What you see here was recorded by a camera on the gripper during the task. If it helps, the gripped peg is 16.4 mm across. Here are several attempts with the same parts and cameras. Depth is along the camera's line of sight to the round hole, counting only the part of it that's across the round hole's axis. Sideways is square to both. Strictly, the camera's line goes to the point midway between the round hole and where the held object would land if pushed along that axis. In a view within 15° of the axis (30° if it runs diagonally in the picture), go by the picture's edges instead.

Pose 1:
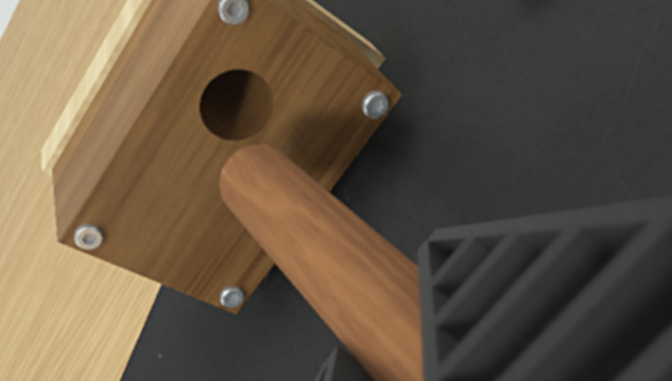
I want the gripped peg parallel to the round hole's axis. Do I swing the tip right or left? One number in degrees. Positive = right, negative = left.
9
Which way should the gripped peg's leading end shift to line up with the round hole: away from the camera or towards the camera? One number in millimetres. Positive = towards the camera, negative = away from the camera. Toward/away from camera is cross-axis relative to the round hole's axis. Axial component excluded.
5
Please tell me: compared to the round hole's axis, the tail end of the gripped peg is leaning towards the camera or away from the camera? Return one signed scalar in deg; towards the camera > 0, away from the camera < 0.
6
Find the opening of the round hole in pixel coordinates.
(236,106)

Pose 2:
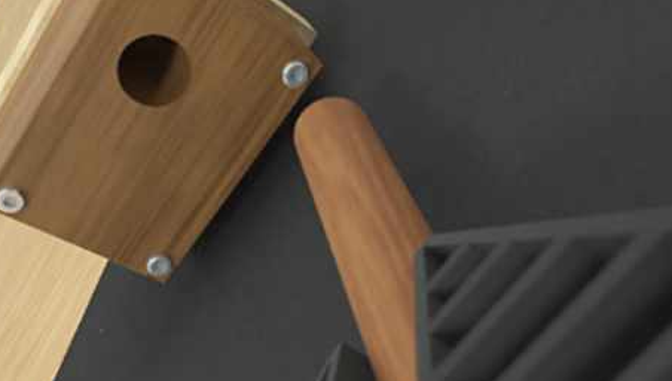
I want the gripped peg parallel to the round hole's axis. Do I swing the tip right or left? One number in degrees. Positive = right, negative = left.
-6
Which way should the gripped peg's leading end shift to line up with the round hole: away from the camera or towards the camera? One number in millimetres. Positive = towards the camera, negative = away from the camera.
15
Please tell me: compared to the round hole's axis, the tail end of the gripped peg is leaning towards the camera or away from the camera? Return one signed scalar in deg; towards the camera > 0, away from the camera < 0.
5
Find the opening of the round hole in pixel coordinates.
(155,71)

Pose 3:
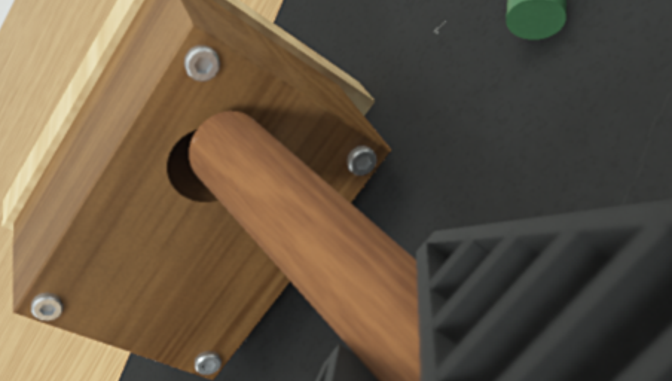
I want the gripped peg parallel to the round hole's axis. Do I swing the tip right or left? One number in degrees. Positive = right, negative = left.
11
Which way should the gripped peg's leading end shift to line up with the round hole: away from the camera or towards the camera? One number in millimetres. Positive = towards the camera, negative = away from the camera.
-5
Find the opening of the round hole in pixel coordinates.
(208,166)

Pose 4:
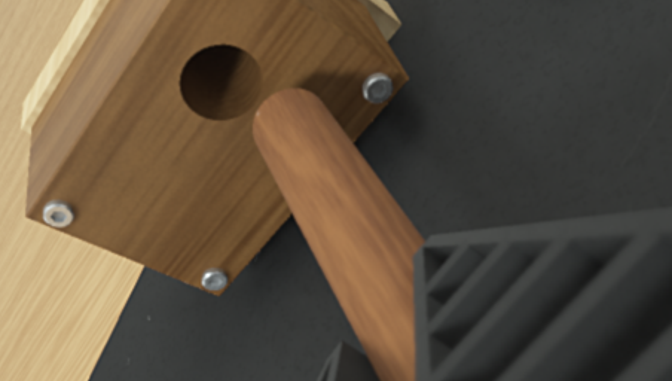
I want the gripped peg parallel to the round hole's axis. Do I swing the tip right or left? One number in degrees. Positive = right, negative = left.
6
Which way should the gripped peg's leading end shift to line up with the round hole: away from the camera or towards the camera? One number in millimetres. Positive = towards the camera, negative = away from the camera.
7
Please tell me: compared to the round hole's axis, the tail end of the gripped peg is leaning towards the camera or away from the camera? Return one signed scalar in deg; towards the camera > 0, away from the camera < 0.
5
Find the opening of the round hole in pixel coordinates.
(221,83)

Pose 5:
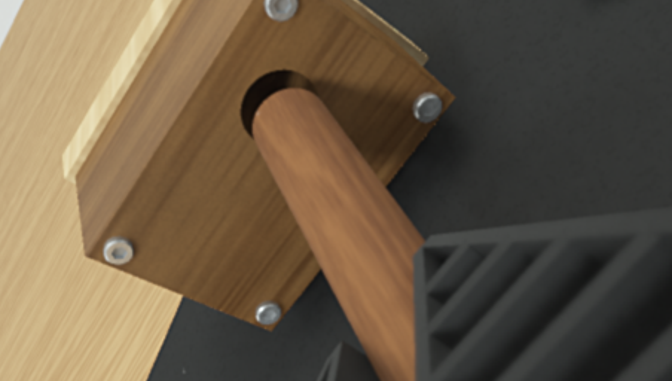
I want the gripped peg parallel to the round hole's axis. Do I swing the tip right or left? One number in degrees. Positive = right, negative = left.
0
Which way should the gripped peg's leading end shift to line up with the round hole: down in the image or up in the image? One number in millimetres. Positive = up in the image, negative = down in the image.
0
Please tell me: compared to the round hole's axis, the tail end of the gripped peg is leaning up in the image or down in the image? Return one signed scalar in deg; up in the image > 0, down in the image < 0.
0
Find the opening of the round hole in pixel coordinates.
(280,109)

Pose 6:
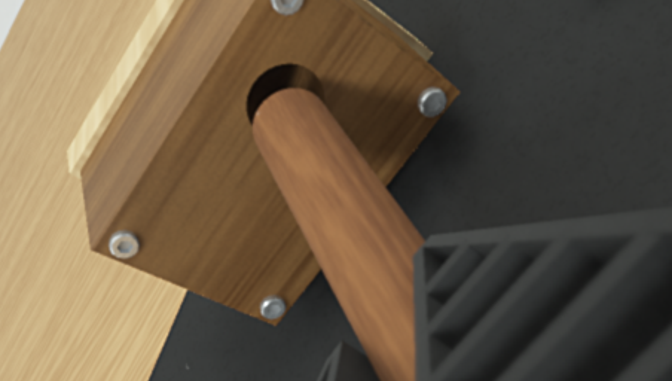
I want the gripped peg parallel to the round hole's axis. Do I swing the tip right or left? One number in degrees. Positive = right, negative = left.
0
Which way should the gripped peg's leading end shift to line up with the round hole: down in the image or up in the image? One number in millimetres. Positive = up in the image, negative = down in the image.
1
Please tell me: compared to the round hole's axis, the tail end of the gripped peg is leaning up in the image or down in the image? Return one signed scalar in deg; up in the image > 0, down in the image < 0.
0
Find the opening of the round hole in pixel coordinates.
(285,103)

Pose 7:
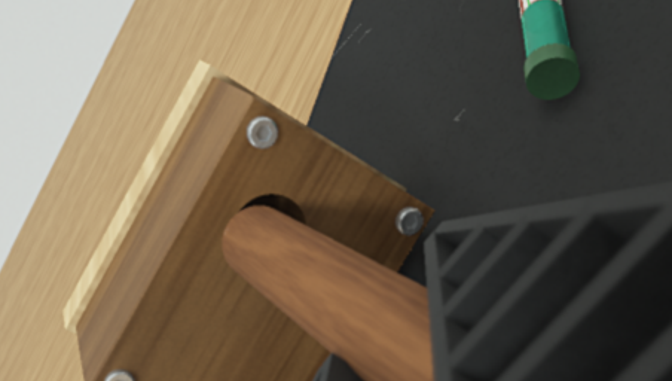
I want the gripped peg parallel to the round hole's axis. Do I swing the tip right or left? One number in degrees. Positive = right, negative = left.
3
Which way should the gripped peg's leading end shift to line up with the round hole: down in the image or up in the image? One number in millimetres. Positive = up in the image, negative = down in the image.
1
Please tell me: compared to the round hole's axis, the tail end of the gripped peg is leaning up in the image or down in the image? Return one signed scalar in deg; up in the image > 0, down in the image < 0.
5
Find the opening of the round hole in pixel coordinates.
(269,231)

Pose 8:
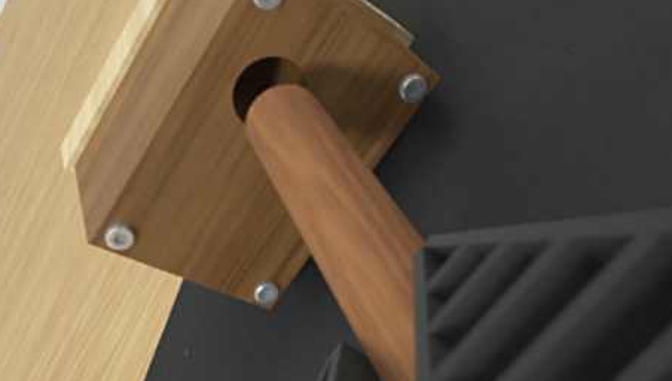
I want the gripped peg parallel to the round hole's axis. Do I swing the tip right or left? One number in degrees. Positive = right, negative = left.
0
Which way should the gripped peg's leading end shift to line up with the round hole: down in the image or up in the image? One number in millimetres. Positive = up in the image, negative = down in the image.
-1
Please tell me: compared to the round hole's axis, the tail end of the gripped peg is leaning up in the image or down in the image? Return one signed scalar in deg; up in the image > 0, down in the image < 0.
0
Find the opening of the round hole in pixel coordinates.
(270,95)
